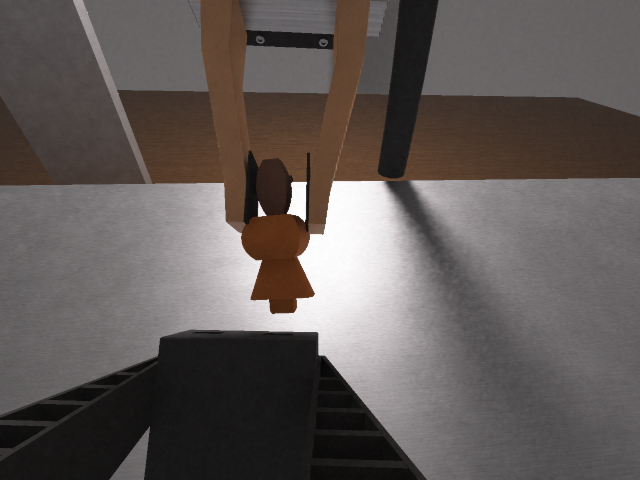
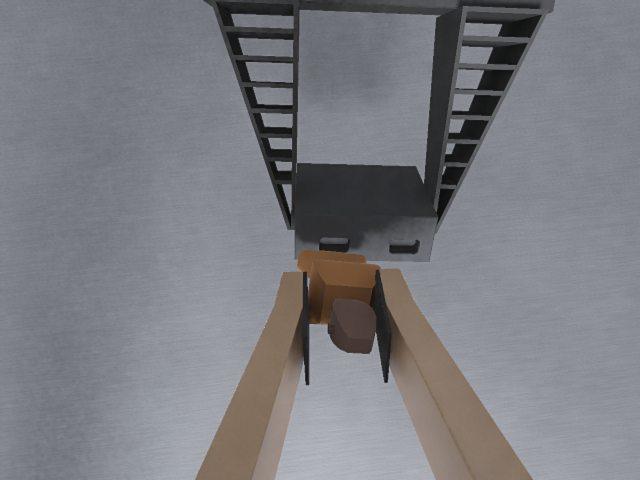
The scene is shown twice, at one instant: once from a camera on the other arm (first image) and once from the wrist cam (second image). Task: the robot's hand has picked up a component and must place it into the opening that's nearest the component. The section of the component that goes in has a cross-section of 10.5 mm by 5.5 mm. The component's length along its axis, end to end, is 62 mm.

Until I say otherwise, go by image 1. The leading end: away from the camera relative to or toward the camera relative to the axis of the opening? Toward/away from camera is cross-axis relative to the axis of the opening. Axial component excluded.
Toward
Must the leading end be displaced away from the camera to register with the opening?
Yes
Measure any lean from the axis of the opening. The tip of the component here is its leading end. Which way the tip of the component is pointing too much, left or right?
It points too much to the right.
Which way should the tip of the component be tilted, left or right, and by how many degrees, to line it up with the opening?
Left, 6.7 degrees
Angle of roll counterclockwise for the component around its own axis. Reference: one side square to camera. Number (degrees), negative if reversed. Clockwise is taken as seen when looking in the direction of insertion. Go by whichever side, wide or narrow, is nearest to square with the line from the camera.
-16.8
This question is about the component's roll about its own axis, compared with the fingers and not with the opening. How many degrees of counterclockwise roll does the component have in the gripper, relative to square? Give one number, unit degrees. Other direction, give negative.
-9.7
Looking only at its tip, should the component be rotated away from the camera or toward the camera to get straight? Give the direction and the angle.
Toward the camera, 11.1°
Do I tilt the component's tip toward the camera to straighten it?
Yes.
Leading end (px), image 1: (283, 311)
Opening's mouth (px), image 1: (277, 333)
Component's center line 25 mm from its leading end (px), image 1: (279, 251)
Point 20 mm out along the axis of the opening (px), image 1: (280, 284)
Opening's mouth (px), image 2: (334, 245)
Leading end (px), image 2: (330, 257)
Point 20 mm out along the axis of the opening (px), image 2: (336, 275)
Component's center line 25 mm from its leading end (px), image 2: (339, 285)
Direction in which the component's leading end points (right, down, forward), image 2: [-0.11, -0.36, 0.93]
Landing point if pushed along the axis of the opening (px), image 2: (329, 244)
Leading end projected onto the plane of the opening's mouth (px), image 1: (283, 334)
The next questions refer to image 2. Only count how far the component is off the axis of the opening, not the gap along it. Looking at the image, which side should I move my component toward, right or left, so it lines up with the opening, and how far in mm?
Right, 2.1 mm
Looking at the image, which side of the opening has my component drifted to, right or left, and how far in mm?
Left, 2.1 mm
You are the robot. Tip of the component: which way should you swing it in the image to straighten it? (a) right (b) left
a
